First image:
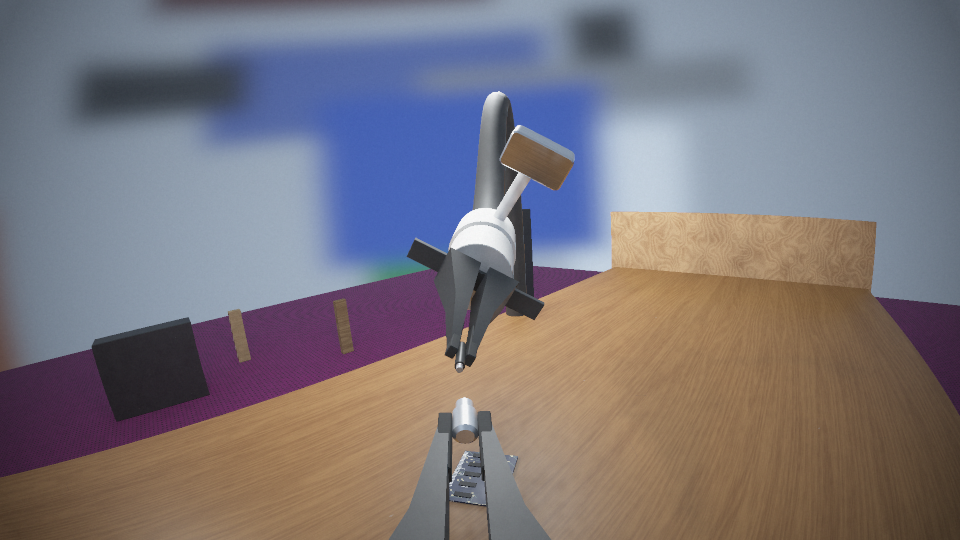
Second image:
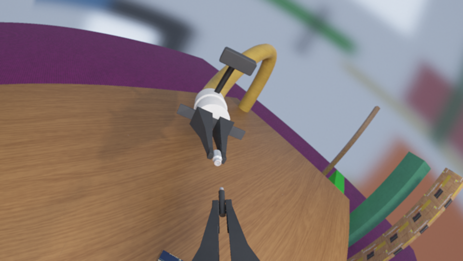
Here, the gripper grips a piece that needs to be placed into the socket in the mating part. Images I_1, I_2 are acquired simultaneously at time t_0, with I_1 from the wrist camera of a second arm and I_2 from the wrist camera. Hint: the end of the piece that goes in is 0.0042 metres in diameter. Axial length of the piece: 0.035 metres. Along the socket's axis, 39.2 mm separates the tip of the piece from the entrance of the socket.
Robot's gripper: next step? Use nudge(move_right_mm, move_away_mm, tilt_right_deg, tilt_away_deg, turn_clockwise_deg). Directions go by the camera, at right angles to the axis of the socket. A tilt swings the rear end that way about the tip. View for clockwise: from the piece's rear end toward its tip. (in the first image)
nudge(2.5, -4.5, -3, -4, 0)
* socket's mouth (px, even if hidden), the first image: x=464, y=404
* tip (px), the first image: x=459, y=370
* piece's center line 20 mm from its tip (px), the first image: x=460, y=355
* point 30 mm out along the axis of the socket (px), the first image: x=463, y=371
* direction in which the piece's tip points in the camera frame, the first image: [0.00, 0.23, -0.97]
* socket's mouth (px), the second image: x=217, y=163
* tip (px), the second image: x=221, y=188
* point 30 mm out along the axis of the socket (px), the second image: x=220, y=179
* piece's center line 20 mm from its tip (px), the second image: x=222, y=202
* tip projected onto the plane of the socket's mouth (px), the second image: x=218, y=166
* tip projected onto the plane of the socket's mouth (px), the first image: x=459, y=411

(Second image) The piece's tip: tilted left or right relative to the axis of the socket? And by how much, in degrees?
4° right

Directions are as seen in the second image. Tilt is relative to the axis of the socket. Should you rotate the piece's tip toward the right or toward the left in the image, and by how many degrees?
Toward the left, 4°

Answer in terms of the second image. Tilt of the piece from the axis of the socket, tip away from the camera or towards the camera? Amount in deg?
2° towards
